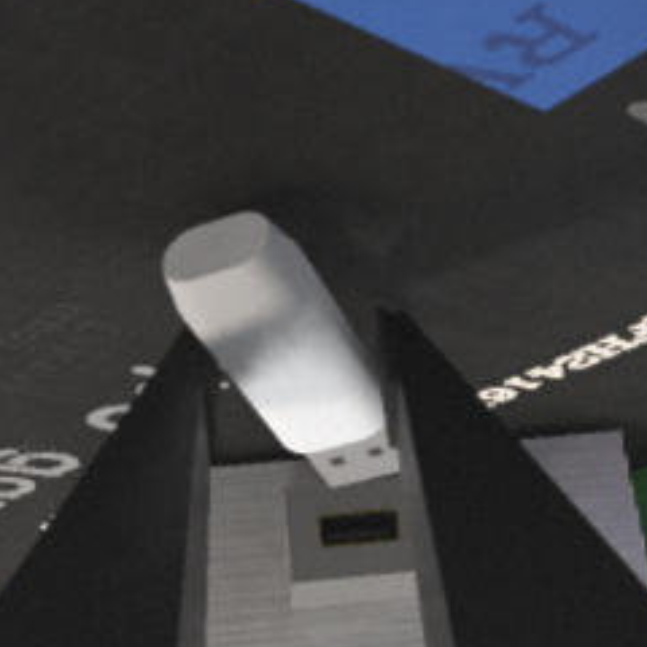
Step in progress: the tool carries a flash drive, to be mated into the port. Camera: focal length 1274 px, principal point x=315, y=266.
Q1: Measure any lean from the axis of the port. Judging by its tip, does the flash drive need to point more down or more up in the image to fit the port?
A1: up
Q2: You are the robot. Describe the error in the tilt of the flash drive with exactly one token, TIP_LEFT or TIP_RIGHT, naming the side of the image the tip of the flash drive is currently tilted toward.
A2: TIP_RIGHT
